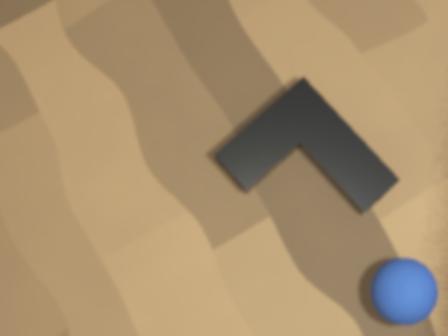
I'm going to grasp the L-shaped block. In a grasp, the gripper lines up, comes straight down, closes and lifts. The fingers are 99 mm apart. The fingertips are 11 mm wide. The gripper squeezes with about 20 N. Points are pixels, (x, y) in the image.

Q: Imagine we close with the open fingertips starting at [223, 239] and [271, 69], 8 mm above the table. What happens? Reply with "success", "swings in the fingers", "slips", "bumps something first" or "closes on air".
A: slips
